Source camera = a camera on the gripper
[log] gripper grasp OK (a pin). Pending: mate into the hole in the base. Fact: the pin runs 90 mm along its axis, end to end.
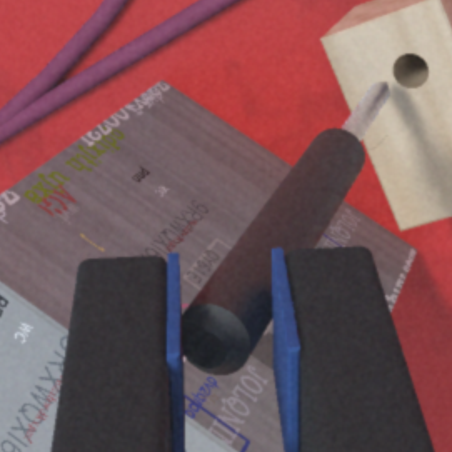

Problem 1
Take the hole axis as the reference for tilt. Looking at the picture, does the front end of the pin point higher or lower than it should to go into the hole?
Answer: higher

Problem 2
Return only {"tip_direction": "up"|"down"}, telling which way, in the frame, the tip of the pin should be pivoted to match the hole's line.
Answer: {"tip_direction": "down"}

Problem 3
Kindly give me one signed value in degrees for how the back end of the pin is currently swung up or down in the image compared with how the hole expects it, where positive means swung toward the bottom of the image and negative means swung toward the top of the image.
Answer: +2°

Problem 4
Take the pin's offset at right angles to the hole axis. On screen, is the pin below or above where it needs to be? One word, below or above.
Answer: below

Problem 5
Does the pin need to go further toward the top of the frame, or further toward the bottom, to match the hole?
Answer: Further toward the top

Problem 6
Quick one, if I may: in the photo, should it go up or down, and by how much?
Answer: Up, 2 mm

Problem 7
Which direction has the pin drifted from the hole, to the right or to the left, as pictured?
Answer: It has drifted to the left.

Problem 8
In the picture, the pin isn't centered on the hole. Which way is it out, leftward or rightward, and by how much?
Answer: Leftward, 4 mm
